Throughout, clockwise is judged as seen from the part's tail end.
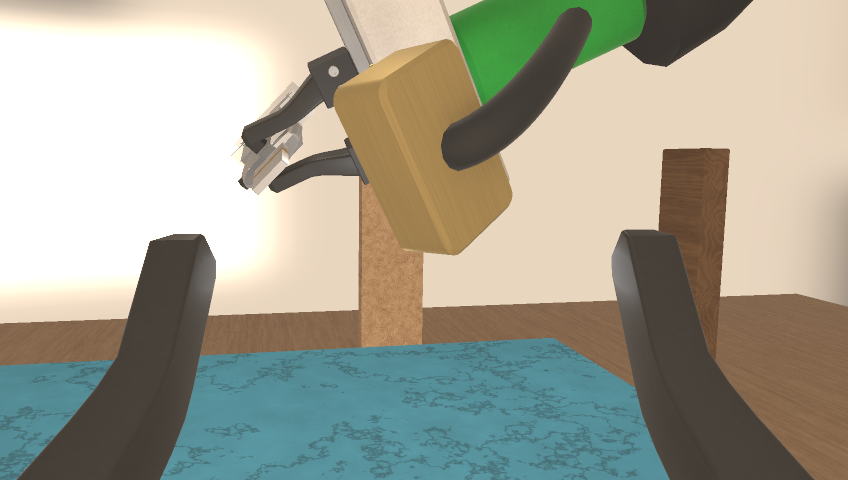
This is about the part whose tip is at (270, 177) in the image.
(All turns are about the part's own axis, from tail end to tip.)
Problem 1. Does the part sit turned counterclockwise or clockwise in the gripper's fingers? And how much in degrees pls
clockwise, 21.1°
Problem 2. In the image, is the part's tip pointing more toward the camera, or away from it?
toward
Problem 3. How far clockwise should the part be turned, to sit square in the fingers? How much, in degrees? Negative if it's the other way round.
-21.1
